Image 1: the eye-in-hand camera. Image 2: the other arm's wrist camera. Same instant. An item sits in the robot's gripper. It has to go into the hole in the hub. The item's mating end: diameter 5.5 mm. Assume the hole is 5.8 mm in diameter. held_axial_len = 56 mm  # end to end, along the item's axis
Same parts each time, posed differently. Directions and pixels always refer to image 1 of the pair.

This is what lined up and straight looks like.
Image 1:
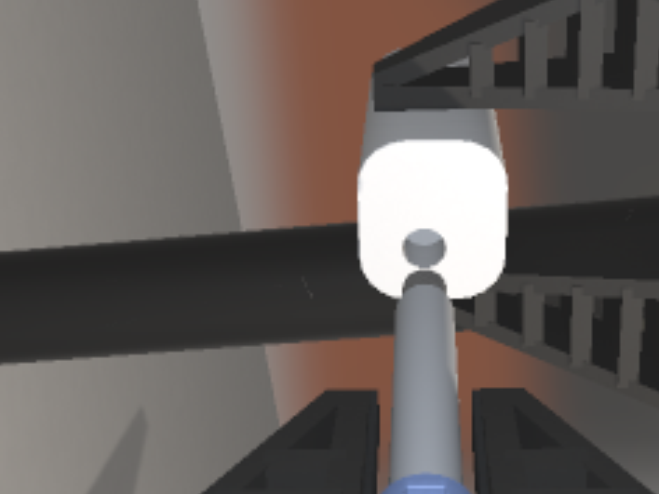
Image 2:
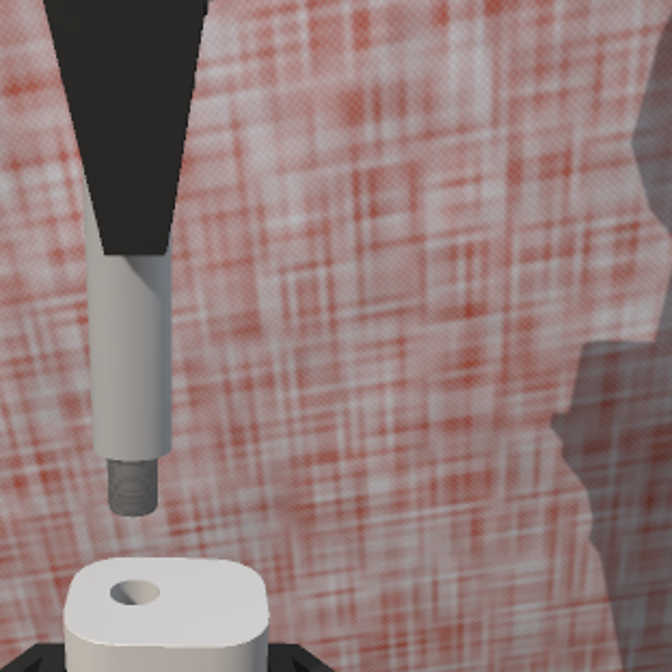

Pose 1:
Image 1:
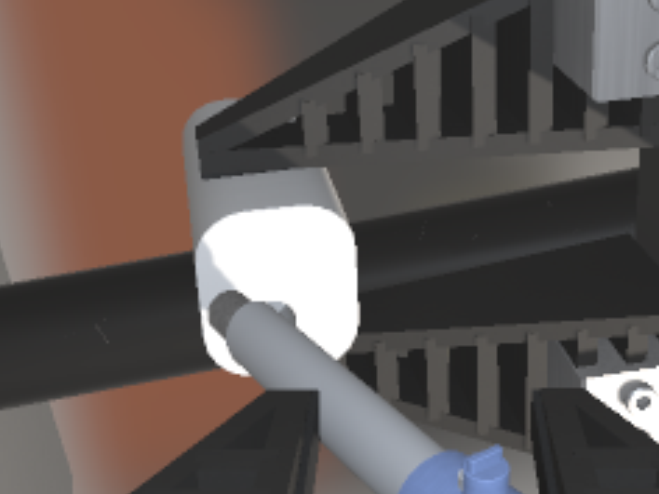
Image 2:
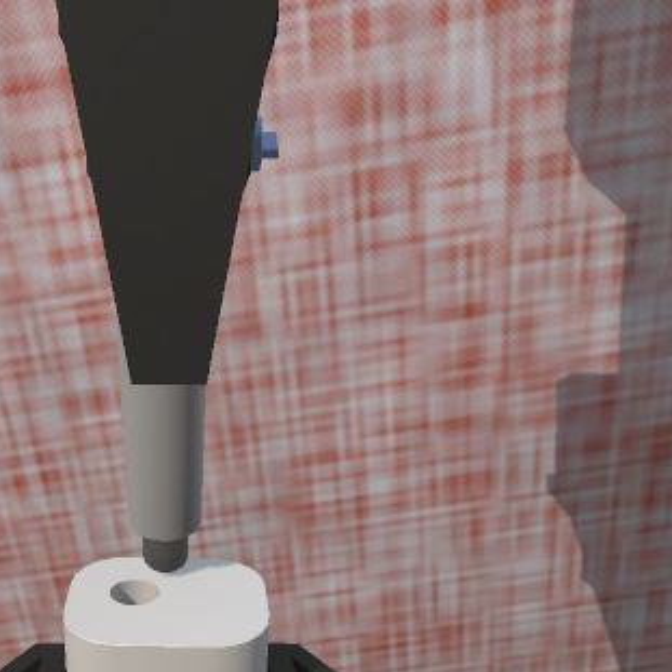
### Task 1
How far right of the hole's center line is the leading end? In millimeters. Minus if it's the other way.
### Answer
-5.2

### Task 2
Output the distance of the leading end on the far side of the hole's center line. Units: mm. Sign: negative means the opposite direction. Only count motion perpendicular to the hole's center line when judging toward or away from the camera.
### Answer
-3.8

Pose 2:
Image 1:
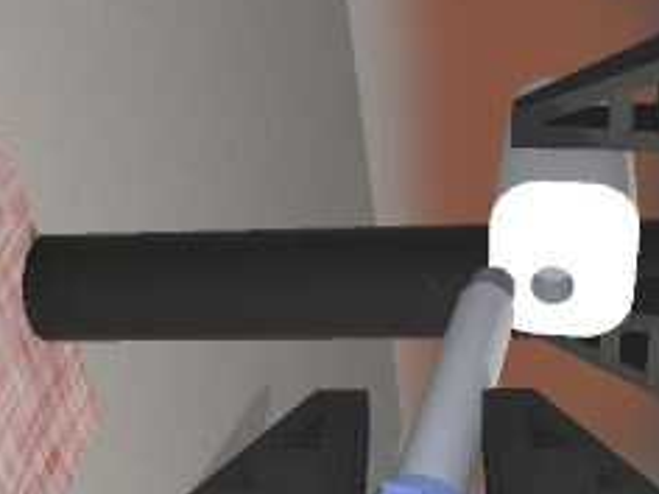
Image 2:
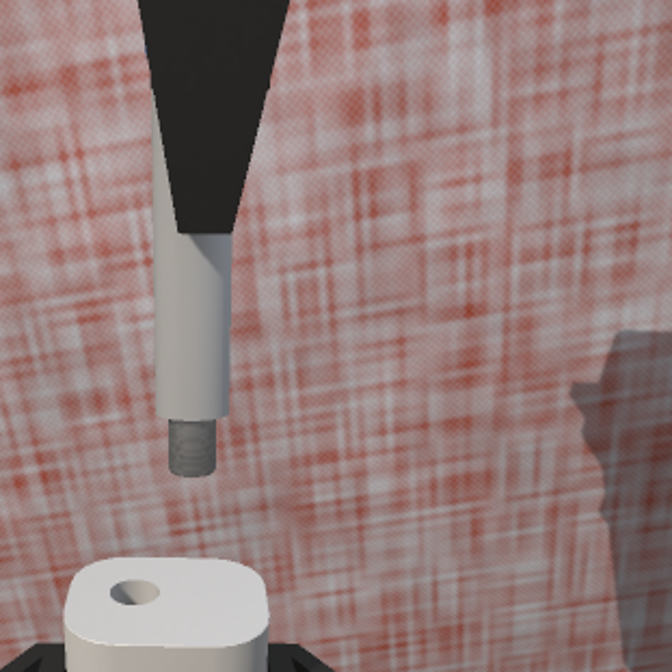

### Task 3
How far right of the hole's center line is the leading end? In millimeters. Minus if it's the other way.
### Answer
-7.4

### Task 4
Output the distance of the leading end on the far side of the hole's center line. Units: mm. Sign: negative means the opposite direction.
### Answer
-6.1

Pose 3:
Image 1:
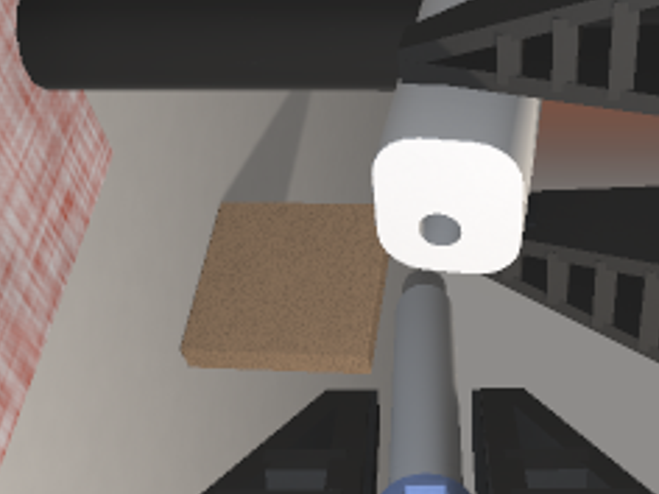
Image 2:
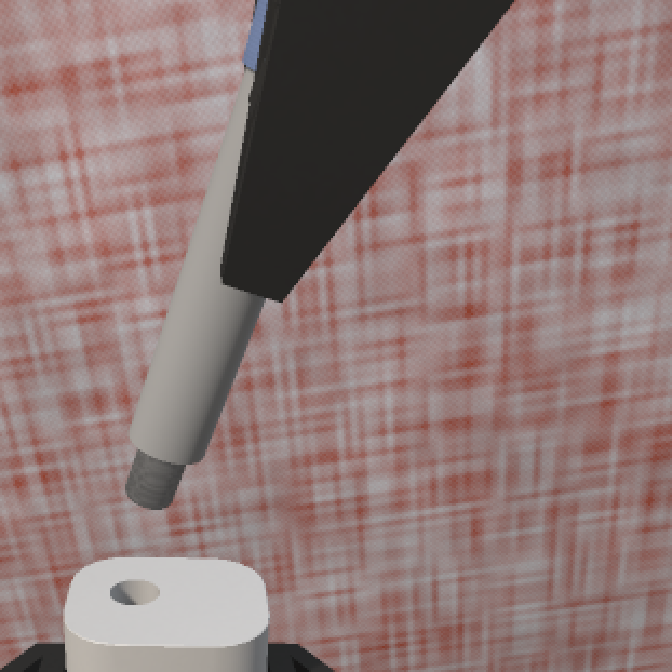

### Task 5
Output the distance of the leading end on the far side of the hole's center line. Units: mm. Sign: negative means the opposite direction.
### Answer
-1.7
